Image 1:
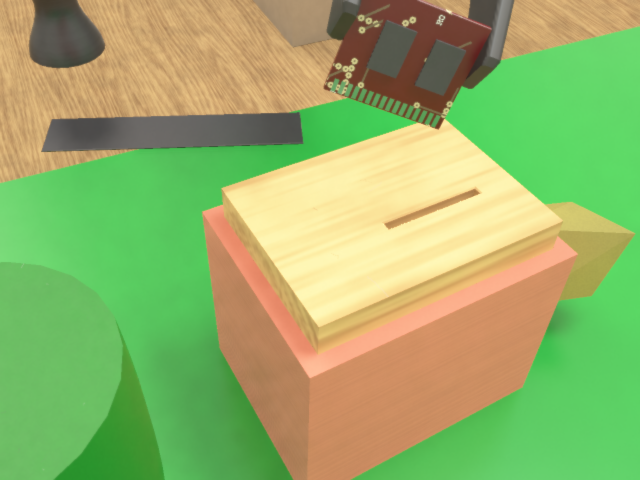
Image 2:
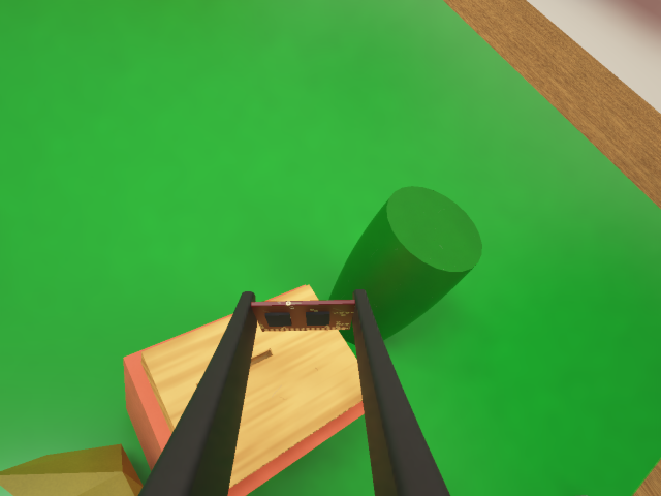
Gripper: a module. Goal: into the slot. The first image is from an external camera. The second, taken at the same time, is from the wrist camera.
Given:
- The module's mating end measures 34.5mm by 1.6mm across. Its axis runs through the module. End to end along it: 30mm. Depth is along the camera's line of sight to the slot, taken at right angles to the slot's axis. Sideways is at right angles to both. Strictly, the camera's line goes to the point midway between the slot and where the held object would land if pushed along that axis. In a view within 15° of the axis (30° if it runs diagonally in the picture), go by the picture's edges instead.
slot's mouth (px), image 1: (433, 207)
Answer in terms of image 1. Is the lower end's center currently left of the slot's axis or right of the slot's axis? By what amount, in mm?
19.2 mm left
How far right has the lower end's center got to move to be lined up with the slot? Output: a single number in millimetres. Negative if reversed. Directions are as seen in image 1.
+19.2
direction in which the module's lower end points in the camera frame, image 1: [-0.36, 0.76, 0.54]
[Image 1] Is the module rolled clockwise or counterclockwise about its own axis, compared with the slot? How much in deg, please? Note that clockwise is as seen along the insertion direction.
31° clockwise
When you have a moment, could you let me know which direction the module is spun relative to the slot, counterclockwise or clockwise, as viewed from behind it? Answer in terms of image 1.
Clockwise
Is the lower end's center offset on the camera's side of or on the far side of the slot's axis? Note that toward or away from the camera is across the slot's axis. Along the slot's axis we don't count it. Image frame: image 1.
camera's side
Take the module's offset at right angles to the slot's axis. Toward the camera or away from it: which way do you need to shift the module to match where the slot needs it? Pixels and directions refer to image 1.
Away
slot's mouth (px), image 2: (237, 368)
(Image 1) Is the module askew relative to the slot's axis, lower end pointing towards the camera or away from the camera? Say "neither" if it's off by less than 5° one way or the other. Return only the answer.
towards
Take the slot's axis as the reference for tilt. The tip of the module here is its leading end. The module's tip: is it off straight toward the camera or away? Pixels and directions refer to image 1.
Toward, by 13°.
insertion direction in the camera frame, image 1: [-0.02, 0.71, 0.71]
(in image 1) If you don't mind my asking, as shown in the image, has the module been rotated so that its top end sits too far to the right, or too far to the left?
Its top end sits 17° too far to the right.
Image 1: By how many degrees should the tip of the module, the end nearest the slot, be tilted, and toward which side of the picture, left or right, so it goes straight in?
17° to the right
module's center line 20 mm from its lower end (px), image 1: (413, 42)
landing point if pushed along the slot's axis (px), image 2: (280, 364)
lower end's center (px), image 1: (381, 108)
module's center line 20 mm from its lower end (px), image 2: (304, 312)
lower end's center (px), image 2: (306, 328)
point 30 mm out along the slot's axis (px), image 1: (448, 129)
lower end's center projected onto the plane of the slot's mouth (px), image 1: (370, 212)
